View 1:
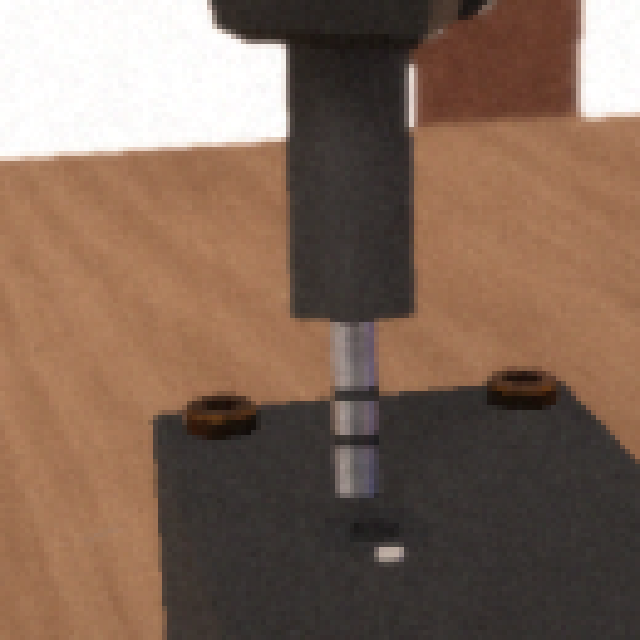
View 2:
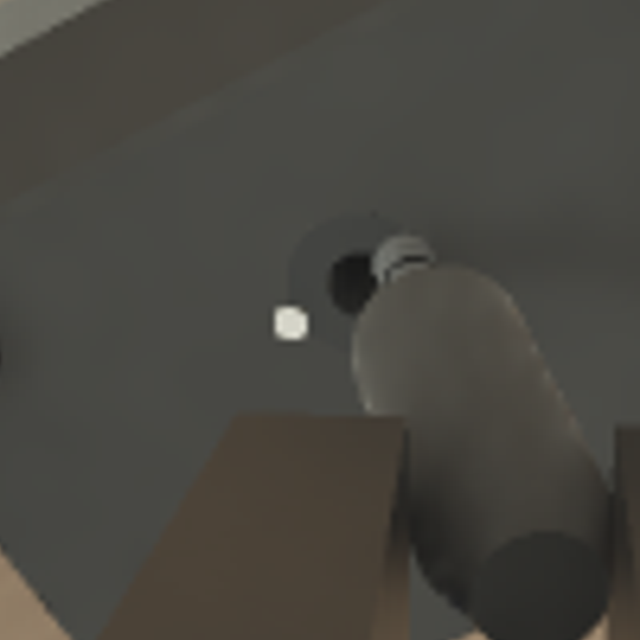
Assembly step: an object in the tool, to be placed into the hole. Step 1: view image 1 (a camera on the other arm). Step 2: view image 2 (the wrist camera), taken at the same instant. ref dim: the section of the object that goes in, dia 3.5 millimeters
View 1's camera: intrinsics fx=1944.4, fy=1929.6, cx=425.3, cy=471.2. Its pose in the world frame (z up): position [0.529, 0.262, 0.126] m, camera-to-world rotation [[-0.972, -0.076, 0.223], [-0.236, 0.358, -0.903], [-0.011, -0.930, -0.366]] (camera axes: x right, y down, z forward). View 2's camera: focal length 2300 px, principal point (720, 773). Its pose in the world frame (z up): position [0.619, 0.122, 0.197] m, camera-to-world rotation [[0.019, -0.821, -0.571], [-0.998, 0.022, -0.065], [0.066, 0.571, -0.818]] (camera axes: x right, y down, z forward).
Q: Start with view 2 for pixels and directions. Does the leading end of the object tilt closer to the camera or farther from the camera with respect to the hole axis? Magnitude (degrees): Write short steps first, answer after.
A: Leading end at (403, 261)
30 mm back along its center line: (490, 473)
If it were straight, that would be at (373, 509)
The difference has a component of 48.8 px closer to the camera
At about 18.89 px/mm, that's 48.8 / 18.89 = 2.6 mm
Its tail end leans asin(2.6 / 30) = 5° that way, so its leading end points farther from the camera
Answer: Farther, 5°

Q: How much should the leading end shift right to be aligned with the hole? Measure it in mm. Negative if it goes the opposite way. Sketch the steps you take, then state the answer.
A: Leading end at (403, 261), hole at (362, 285)
Gap along the axis ≈ 1.4 mm
Pushed straight in, it lands at (404, 251)
Its miss has a component of 37.1 px right
Scale that way ≈ 17.39 px/mm
Offset = 37.1 / 17.39 = 2.1 mm
Answer: -2.1

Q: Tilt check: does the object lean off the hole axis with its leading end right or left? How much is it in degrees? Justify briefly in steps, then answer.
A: Leading end at (403, 261)
30 mm back along its center line: (490, 473)
If it were straight, that would be at (373, 509)
The difference has a component of 110.7 px right
At about 21.48 px/mm, that's 110.7 / 21.48 = 5.2 mm
Its tail end leans asin(5.2 / 30) = 10° that way, so its leading end points left
Answer: Left, 10°

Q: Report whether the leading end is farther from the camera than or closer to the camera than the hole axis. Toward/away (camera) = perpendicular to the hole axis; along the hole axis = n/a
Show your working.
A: View 2: leading end at (403, 261), hole at (362, 285)
View 1: leading end at (357, 498), hole at (375, 531)
Let g be the gap along the axis, d the offset away from view 2's camera, and s the offset to the right in view 2
s ≈ 2.1 mm
In view 2 it looks -1.8 mm out along the axis: 0.4 g + 0.92 d - 0.02 s = -1.8
In view 1 it looks 2.5 mm out along the axis: 0.92 g - 0.18 d + 0.35 s = 2.5
Solving: g = 1.4 mm, d = -2.5 mm
Answer: Closer
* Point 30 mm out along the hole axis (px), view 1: (366, 131)
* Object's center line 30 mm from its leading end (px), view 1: (347, 95)
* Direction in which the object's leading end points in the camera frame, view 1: [0.02, 0.98, 0.18]
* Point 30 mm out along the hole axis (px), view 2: (323, 534)
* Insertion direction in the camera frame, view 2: [-0.07, -0.57, 0.82]
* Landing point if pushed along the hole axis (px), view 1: (358, 516)

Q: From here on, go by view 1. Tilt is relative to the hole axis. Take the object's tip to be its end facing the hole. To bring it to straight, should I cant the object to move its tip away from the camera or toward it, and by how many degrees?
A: Tip away from the camera, 11°

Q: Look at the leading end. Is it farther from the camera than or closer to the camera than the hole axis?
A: Farther
